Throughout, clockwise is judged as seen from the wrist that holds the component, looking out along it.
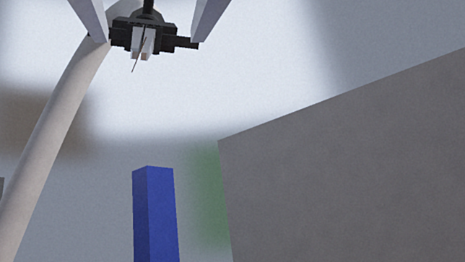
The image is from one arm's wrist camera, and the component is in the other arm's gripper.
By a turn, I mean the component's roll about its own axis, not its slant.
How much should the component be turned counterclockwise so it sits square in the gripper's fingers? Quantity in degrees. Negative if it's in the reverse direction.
-16
